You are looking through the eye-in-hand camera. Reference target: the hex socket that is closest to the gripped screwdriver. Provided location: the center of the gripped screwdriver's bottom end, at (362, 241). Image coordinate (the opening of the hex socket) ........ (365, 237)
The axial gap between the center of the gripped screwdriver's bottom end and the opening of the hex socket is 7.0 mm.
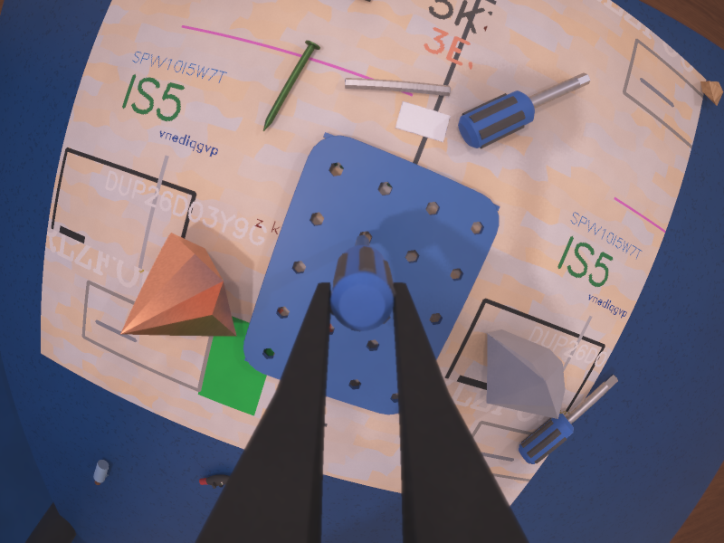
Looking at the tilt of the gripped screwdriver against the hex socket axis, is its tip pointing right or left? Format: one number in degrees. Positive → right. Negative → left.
1
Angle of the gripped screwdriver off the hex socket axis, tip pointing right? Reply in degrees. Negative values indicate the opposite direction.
1
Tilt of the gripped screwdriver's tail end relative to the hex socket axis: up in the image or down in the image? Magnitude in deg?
Down, 3°
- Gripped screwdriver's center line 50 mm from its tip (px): (362, 266)
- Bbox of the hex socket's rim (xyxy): [358, 231, 372, 244]
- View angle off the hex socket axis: 10°
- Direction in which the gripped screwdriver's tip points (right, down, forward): [0.00, -0.29, 0.96]
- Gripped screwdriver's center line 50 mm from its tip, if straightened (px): (364, 260)
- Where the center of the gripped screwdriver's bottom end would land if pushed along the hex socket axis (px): (362, 239)
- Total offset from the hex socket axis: 1.9 mm
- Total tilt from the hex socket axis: 3°
